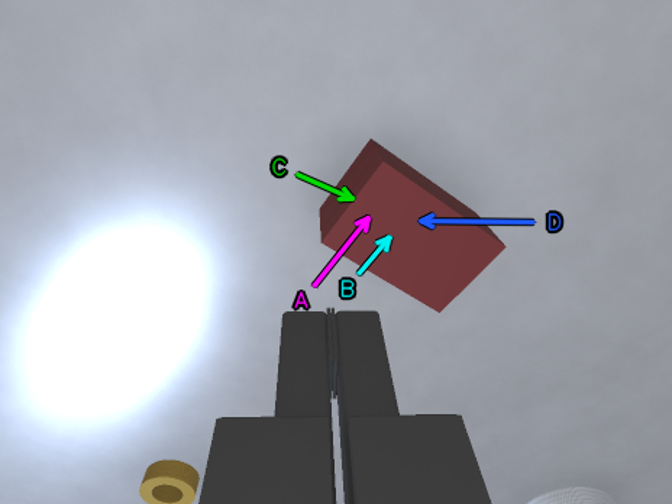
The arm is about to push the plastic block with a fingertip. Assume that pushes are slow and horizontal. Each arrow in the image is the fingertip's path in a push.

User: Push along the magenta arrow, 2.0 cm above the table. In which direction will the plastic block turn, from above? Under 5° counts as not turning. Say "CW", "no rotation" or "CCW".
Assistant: CW
